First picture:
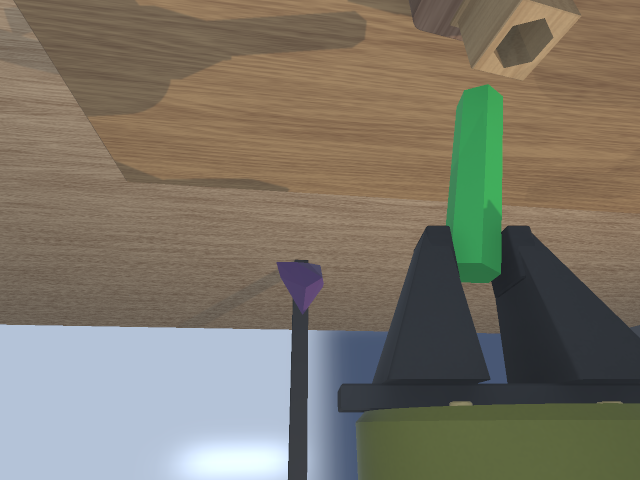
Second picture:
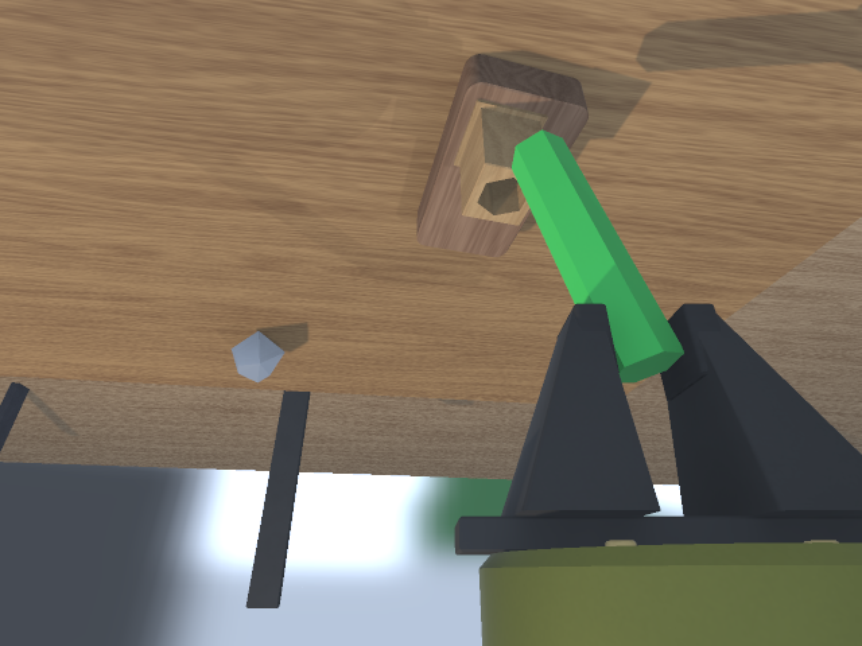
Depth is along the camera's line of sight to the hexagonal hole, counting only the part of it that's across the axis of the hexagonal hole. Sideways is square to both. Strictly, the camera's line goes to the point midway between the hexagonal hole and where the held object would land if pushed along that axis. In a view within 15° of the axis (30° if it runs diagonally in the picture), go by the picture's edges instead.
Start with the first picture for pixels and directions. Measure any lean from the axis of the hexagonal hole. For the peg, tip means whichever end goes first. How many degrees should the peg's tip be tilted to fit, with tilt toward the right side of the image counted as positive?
-11°
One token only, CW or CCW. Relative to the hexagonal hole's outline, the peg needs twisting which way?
CW
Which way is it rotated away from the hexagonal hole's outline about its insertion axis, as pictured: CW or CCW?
CCW
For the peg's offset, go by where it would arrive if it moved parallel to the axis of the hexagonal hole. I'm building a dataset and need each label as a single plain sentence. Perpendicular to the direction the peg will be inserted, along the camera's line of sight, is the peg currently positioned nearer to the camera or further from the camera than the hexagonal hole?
It is positioned further from the camera.
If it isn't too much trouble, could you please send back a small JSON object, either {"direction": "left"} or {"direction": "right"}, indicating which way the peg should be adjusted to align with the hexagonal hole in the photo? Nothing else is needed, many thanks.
{"direction": "right"}
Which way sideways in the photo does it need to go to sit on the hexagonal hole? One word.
right
